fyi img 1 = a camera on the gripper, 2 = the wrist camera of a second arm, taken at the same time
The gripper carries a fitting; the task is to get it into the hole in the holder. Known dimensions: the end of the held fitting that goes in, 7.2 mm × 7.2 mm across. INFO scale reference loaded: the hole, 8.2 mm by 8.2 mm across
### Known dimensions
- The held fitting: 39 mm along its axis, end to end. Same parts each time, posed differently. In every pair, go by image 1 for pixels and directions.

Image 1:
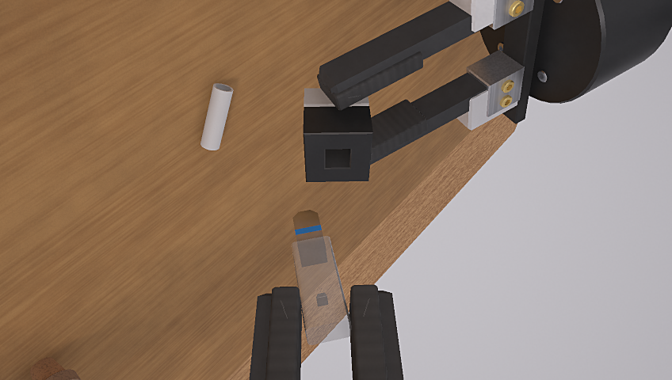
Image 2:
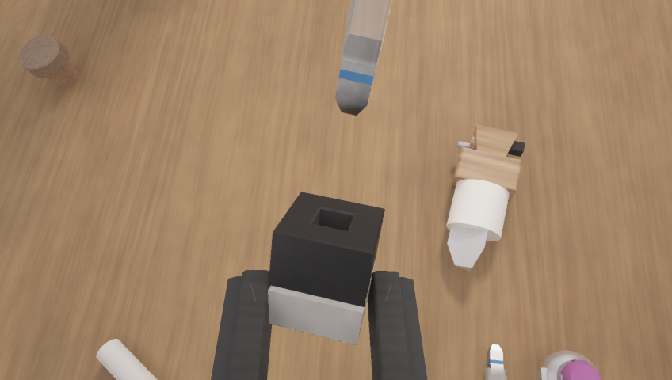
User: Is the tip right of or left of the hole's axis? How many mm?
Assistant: Left, 10.4 mm
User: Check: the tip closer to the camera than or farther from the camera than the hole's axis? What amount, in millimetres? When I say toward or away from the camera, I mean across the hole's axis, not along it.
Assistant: Farther, 1.3 mm
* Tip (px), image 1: (304,215)
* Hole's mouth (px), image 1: (337,159)

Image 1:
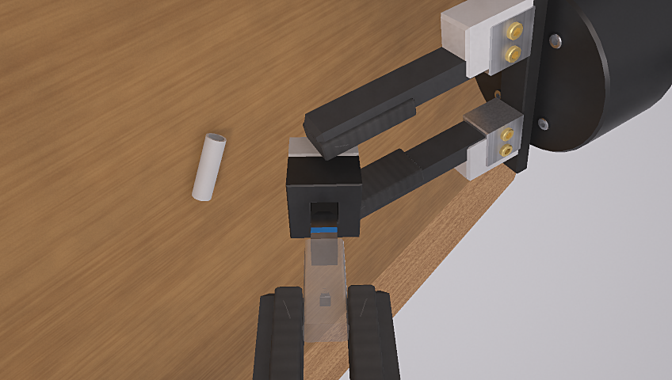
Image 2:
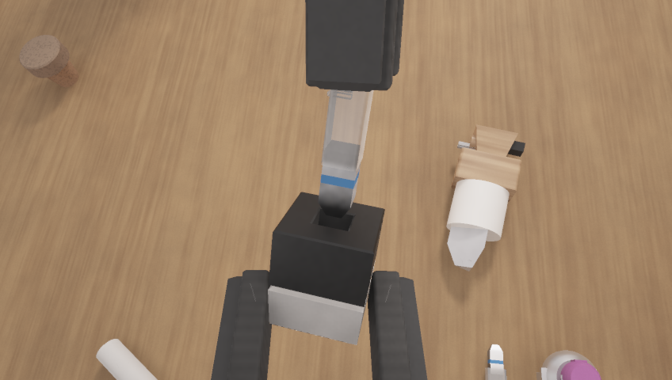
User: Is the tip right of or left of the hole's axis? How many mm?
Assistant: Left, 0.3 mm
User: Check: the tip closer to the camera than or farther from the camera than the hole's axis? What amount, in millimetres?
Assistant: Closer, 0.1 mm
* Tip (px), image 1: (323,215)
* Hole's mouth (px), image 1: (324,213)

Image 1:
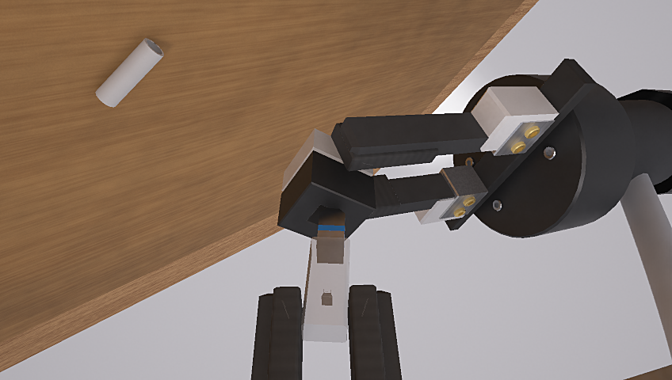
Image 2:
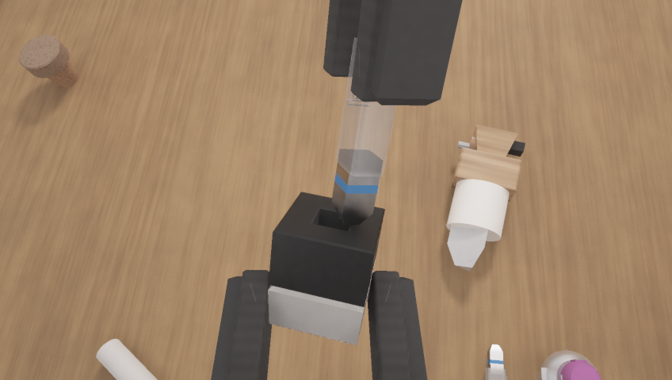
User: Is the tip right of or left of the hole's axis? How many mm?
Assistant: Right, 2.2 mm
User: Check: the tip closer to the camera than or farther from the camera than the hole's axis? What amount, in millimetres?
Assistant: Closer, 3.0 mm
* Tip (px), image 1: (333,212)
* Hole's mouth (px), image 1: (325,218)

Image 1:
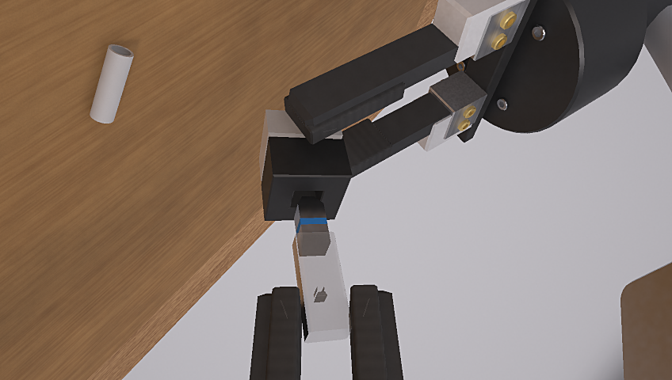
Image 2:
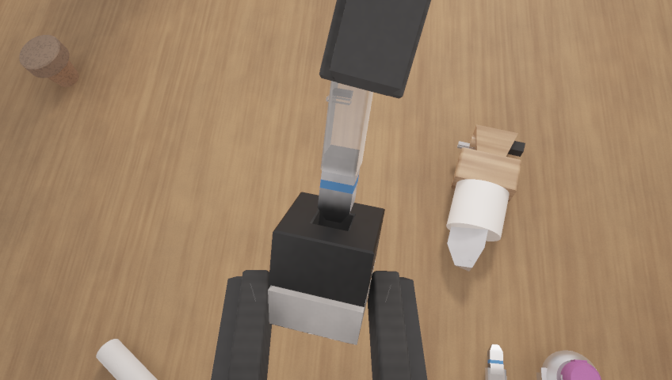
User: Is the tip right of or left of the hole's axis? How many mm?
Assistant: Right, 0.1 mm
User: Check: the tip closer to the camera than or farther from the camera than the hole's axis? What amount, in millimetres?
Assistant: Closer, 0.2 mm
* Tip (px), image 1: (306,200)
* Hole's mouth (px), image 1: (306,200)
